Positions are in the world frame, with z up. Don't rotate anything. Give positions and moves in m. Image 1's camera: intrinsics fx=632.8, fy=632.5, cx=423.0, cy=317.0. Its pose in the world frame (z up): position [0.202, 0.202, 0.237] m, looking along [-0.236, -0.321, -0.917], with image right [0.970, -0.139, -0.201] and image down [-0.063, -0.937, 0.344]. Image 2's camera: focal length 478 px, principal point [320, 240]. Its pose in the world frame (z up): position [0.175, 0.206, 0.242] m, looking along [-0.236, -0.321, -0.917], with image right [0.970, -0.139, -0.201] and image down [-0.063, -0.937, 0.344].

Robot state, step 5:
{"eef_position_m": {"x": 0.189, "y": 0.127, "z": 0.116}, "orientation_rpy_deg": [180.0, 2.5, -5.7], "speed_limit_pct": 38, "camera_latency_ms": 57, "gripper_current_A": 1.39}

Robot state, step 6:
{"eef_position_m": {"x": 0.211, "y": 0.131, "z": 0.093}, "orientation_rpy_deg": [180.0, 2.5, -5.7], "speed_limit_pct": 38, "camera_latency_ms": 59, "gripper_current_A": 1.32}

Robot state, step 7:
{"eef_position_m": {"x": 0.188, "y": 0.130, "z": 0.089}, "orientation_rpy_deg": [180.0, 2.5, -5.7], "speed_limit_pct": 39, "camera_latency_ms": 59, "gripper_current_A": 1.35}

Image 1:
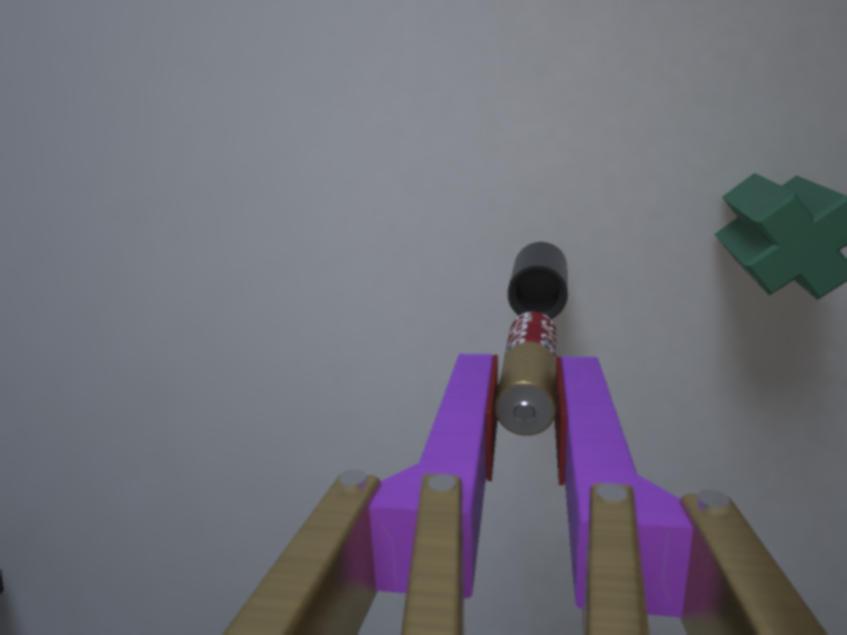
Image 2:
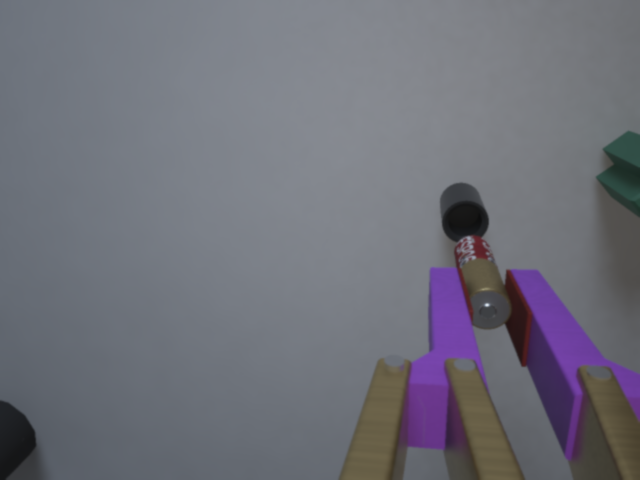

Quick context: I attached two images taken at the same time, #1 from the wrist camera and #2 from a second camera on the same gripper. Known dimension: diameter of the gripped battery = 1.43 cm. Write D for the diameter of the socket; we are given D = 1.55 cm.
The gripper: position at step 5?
{"x": 0.189, "y": 0.127, "z": 0.116}
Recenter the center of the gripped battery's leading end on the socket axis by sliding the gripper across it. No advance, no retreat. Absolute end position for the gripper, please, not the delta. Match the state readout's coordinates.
{"x": 0.188, "y": 0.130, "z": 0.089}
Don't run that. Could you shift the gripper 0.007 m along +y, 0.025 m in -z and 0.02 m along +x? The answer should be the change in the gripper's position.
{"x": 0.020, "y": 0.007, "z": -0.025}
